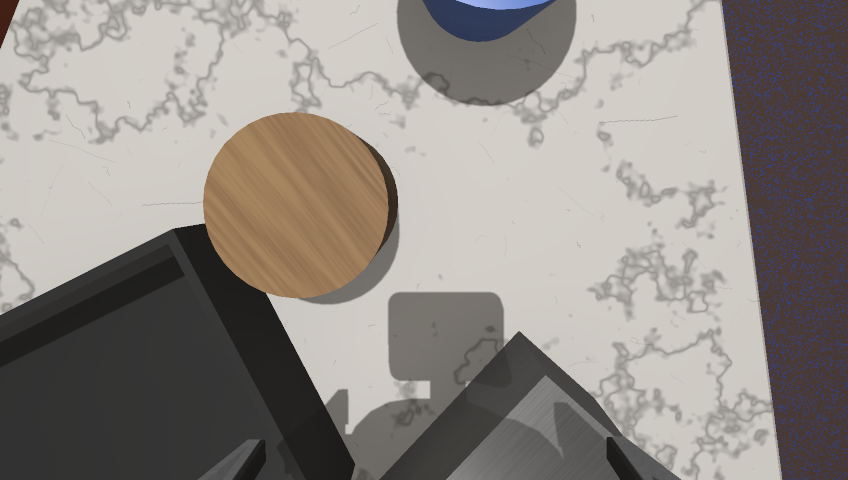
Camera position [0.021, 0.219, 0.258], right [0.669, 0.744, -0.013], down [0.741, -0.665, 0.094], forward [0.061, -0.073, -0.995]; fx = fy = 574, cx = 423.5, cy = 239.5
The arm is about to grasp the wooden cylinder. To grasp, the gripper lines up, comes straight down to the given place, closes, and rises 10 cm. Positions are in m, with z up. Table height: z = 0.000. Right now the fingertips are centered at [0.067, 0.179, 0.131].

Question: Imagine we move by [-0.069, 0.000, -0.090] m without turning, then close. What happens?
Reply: It's held firmly, and lifts cleanly.
